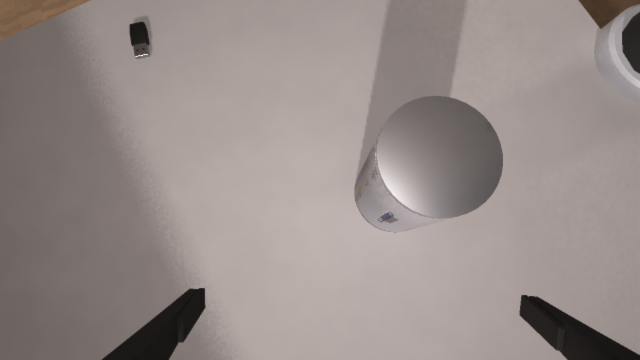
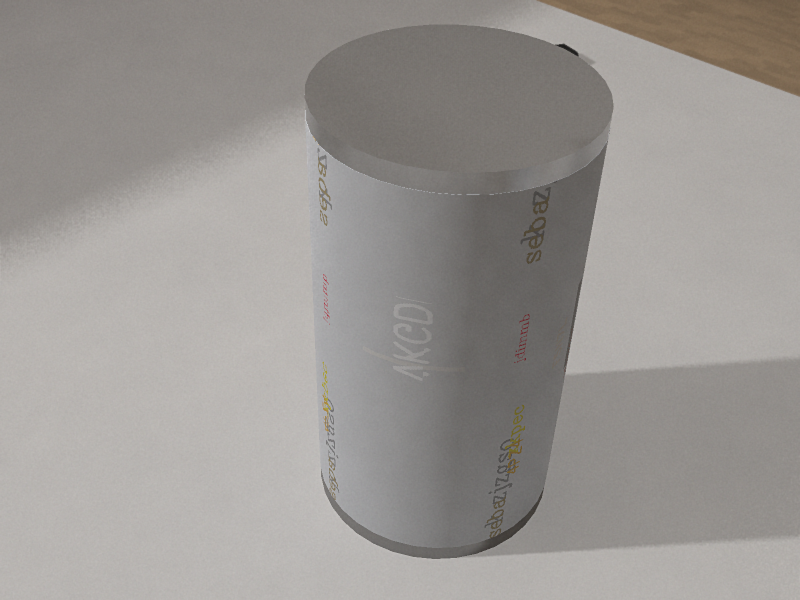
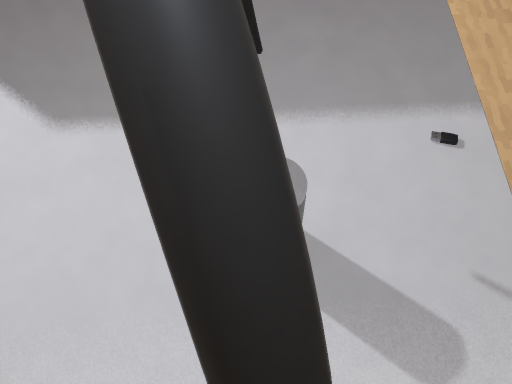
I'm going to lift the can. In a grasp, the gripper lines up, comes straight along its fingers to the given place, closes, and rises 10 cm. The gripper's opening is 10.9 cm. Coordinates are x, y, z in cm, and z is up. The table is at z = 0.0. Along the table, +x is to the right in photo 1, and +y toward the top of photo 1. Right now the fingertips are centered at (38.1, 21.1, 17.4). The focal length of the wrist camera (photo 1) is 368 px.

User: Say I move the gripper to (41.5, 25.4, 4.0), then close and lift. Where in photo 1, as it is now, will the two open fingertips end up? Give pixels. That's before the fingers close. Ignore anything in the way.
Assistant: (312, 216) and (461, 219)

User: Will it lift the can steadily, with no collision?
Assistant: No
